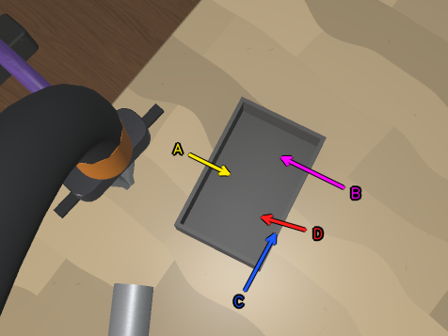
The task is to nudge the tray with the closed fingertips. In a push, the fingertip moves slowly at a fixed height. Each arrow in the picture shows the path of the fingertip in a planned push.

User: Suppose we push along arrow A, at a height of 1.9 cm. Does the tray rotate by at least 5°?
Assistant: No.
